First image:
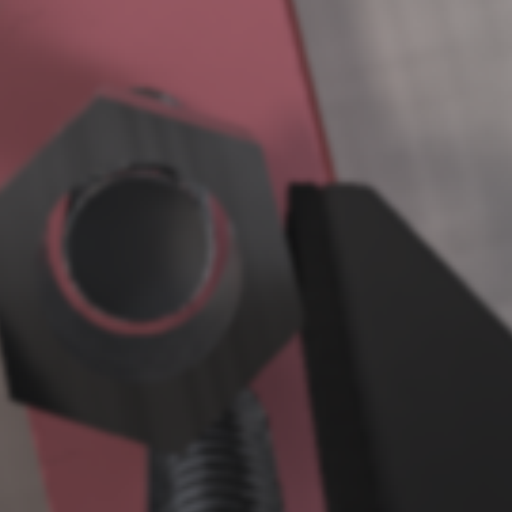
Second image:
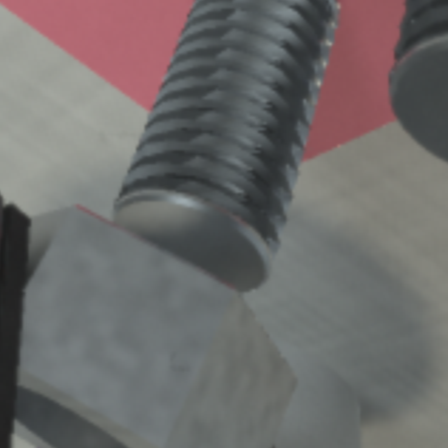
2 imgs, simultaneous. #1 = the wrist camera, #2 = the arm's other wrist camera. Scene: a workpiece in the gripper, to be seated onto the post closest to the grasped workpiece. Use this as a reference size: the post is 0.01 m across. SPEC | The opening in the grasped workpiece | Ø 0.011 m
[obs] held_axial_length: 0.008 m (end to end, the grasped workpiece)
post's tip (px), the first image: (137, 249)
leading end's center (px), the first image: (138, 236)
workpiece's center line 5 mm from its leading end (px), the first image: (138, 255)
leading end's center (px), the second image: (148, 294)
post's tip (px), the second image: (188, 249)
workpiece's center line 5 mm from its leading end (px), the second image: (106, 376)
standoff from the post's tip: 3 mm
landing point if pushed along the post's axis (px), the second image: (162, 252)
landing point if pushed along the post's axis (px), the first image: (138, 218)
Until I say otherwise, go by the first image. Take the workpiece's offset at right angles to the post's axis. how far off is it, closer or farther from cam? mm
closer, 2 mm
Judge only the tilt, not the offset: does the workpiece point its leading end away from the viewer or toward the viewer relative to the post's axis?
away
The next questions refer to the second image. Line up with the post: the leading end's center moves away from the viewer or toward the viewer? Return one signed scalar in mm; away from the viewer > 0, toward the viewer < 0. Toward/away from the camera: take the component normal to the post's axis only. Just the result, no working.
-1
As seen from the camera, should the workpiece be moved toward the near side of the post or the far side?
near
